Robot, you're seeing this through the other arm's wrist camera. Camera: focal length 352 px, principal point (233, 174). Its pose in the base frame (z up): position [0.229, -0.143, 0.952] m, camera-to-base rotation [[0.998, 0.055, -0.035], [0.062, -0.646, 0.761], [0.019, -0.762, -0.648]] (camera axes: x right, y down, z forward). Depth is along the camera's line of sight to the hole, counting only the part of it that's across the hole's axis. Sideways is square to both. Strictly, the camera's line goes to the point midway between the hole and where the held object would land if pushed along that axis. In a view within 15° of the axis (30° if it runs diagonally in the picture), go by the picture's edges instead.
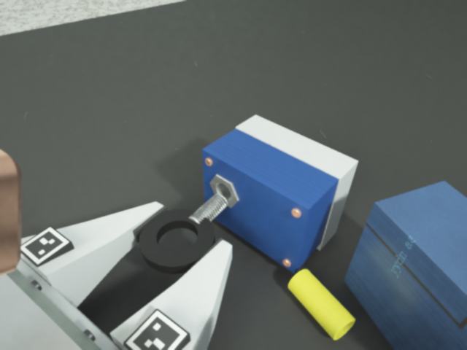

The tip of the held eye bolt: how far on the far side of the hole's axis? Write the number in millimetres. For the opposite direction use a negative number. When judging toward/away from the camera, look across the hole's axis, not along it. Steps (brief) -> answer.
Tip at (221, 200), hole at (223, 191)
Gap along the axis ≈ 0.9 mm
Pushed straight in, it lands at (222, 199)
Its miss has a component of 5.6 px away from the camera
Scale that way ≈ 0.94 px/mm
Offset = 5.6 / 0.94 = 6.0 mm
So: +6.0
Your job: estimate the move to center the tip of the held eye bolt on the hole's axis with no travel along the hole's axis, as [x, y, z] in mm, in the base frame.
[0.8, -0.6, 6.6]
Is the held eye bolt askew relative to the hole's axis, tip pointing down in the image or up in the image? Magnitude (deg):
4° up
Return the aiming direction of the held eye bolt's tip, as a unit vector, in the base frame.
[0.54, 0.84, 0.00]
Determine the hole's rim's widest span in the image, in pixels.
18
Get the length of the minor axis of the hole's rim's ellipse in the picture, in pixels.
10
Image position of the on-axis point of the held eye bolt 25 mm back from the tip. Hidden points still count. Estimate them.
(191, 226)
